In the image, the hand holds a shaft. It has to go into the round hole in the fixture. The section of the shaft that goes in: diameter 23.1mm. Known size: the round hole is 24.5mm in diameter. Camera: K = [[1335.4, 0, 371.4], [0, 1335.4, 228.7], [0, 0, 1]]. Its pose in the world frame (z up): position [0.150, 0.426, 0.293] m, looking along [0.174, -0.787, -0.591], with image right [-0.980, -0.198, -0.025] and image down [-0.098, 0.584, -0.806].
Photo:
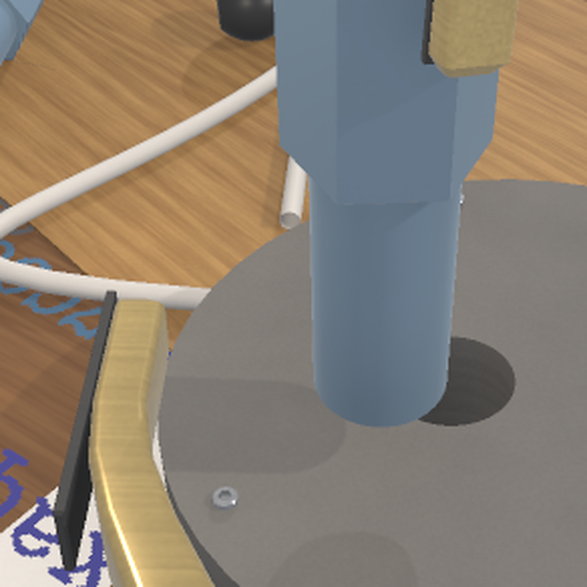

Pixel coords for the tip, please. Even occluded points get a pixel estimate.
[380, 380]
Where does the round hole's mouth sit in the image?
[449, 379]
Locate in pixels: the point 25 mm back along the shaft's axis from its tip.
[382, 277]
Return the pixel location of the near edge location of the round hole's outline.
[451, 425]
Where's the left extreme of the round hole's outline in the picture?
[384, 379]
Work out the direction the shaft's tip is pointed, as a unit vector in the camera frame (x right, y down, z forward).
[-0.01, 0.74, 0.67]
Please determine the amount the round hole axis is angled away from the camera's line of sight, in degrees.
47 deg
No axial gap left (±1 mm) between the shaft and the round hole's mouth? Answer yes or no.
No
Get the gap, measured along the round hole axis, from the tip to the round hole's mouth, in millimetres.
12.9 mm
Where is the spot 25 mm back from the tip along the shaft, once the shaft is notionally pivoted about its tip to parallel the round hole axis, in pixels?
[376, 267]
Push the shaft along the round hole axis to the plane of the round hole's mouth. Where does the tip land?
[381, 434]
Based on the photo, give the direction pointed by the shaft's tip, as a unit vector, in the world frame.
[0.06, -0.09, -0.99]
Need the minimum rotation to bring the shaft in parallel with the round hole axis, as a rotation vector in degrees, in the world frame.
[5, 3, 0]
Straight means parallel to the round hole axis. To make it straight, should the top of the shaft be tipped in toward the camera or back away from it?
It should be tipped 6 degrees back away from the camera.
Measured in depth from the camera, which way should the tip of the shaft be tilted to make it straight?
Toward the camera
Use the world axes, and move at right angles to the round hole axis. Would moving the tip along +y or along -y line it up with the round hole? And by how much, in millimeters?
-y, 16.3 mm
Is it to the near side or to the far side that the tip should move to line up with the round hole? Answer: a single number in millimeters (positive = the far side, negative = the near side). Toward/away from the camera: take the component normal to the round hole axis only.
+14.3
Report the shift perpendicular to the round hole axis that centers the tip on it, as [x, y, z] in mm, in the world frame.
[-9.8, -16.3, 0.0]
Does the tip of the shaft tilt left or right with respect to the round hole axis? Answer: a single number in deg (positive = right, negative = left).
-2
